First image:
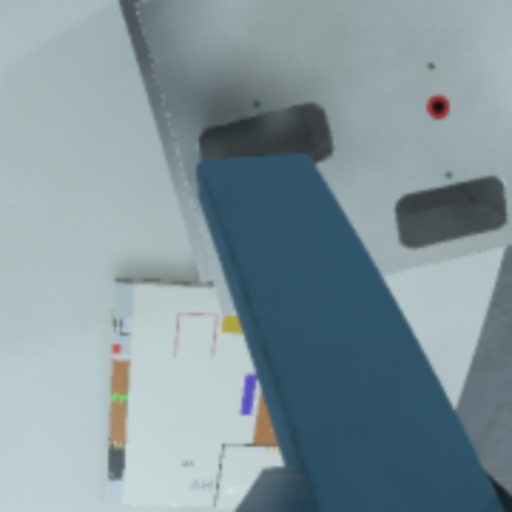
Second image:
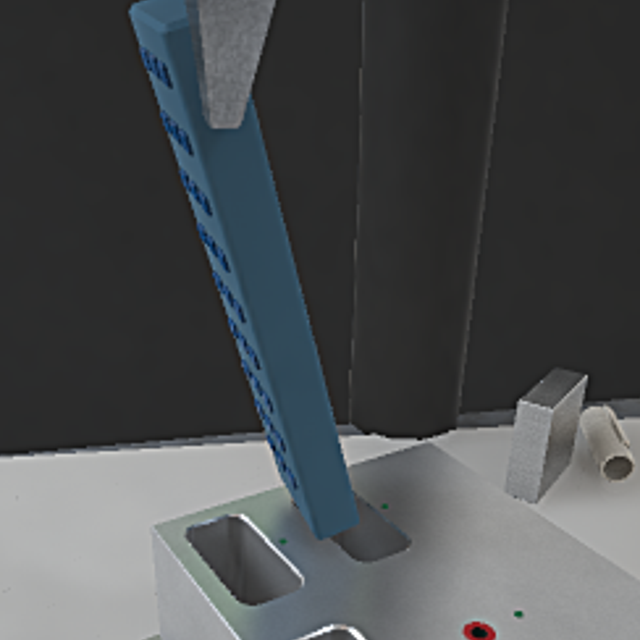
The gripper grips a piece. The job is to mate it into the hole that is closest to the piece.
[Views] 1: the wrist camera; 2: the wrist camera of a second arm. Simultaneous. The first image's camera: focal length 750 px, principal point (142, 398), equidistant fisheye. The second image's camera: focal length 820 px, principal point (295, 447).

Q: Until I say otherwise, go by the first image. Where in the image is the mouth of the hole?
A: (266, 145)
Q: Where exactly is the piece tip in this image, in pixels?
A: (253, 174)
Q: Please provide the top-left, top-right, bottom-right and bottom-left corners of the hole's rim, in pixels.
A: (195, 131), (322, 100), (334, 159), (210, 190)
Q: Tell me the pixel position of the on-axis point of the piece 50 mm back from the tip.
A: (304, 285)
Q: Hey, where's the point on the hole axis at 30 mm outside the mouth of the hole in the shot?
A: (287, 168)
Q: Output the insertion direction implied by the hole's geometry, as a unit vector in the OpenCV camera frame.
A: [-0.01, -0.50, 0.87]
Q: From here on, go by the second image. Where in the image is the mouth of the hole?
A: (349, 519)
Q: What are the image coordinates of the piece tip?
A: (318, 499)
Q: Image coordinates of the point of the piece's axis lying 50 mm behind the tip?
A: (273, 343)
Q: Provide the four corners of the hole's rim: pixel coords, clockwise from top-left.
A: (287, 496), (338, 480), (416, 544), (361, 565)
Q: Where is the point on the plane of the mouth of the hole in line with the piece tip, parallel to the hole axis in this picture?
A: (318, 514)
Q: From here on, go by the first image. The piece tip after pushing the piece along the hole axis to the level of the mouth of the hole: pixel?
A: (250, 170)
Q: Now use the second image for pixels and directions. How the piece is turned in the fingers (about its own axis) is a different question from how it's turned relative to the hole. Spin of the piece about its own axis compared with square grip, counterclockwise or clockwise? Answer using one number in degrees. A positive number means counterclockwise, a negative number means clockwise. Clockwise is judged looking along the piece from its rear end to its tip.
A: 3
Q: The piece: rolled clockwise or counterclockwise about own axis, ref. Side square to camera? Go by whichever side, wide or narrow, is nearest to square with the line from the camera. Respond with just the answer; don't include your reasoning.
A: Counterclockwise
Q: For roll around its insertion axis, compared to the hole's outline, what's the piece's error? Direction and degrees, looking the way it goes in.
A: Clockwise 12°
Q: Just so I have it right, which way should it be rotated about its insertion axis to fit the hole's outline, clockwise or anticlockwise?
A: Anticlockwise
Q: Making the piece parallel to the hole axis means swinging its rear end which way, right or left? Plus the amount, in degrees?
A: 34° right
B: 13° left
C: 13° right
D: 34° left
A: C
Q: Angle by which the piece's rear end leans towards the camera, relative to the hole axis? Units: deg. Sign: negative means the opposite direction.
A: 11
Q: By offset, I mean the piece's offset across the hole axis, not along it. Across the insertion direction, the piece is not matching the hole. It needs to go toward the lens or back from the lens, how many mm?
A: Toward the lens, 1.5 mm.
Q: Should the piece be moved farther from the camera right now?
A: No
